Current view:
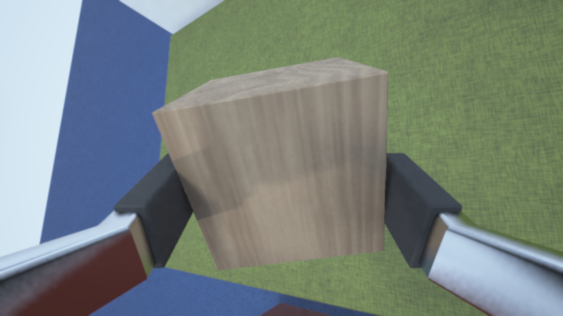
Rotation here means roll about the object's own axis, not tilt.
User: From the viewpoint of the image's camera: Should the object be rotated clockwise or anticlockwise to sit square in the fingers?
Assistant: clockwise
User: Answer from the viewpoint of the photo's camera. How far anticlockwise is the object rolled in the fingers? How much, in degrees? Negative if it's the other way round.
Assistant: 10
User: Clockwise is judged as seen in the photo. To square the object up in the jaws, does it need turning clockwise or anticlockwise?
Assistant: clockwise
